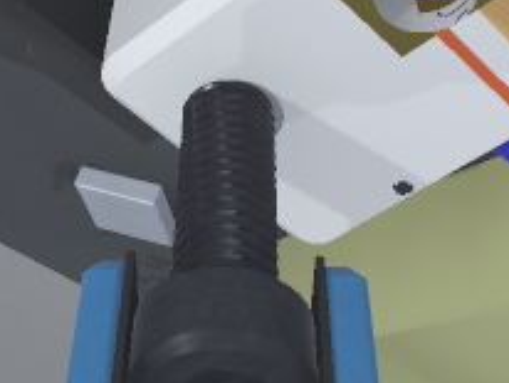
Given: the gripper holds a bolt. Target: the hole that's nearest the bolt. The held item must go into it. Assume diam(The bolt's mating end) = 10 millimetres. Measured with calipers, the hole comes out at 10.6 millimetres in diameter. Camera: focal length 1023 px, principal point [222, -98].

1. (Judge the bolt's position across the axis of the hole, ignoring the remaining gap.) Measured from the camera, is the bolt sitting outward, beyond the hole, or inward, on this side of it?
Inward
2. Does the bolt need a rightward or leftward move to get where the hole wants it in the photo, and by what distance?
Rightward, 0.7 mm
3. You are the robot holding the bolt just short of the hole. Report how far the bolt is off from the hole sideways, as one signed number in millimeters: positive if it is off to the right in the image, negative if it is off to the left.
-0.7 mm
